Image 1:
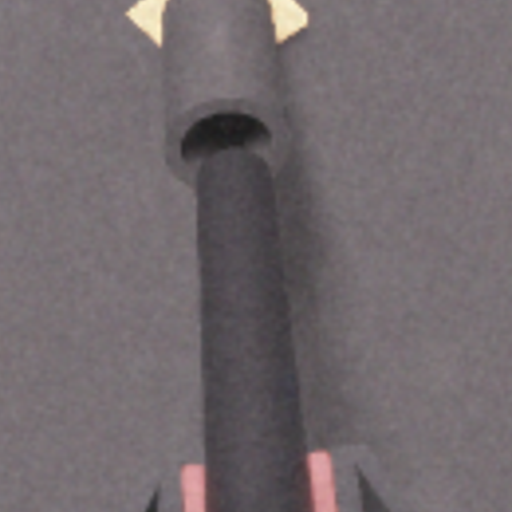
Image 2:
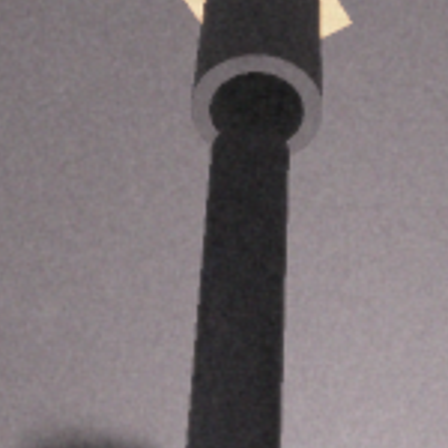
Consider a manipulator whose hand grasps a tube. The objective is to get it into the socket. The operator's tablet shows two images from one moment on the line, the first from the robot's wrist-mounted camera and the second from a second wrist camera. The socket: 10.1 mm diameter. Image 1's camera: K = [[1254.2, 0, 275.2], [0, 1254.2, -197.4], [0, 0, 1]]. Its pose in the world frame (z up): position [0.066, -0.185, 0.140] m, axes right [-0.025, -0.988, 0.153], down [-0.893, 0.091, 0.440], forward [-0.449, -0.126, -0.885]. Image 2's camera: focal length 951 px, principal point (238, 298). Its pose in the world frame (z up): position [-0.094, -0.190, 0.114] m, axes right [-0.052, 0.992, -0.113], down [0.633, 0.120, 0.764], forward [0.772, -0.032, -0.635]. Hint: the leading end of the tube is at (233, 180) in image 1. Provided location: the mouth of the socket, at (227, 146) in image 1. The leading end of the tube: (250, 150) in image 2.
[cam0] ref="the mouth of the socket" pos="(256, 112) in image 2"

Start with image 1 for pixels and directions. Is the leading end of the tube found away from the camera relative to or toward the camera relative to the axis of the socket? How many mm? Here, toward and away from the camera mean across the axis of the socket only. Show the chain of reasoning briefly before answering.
Image 1: tip at (233, 180), socket at (227, 146)
Image 2: tip at (250, 150), socket at (256, 112)
Let g be the gap along the axis, d the offset away from image 1's camera, and s the offset to the right in image 1
s ≈ 0.4 mm
In image 1 it looks 3.5 mm out along the axis: 0.7 g + 0.71 d = 3.5
In image 2 it looks 3.9 mm out along the axis: 0.6 g - 0.8 d - 0.01 s = 3.9
Solving: g = 5.7 mm, d = -0.6 mm
Answer: toward, 0.6 mm

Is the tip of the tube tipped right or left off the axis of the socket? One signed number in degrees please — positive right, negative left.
0

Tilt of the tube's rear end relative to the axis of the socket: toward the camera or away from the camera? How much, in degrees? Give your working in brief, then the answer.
If it were straight, the tube would be seen about 46° from end-on
It's seen about 36° from end-on
Its rear end leans 46 - 36 = 10° toward the camera, so its tip points away from the camera
Answer: toward, 10°

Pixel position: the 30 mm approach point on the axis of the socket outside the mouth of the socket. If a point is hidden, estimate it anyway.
(245, 393)

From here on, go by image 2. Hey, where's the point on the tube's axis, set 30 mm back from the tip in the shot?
(235, 419)

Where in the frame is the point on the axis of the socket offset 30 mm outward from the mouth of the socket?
(245, 327)

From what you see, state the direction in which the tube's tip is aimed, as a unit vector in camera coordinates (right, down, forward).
[0.05, -0.85, 0.53]

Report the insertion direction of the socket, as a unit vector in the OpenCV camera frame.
[0.04, -0.74, 0.67]

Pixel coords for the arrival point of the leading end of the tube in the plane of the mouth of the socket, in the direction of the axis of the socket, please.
(252, 117)

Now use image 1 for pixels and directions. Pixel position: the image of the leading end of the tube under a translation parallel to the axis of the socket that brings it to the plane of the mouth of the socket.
(230, 141)

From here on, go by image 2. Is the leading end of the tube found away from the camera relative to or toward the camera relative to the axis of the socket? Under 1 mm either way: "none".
none

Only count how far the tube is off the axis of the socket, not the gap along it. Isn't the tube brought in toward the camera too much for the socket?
No

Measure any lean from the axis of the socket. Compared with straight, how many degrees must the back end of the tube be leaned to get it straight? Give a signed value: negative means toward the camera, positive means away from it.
-10°

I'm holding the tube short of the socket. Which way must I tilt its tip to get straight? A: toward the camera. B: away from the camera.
B
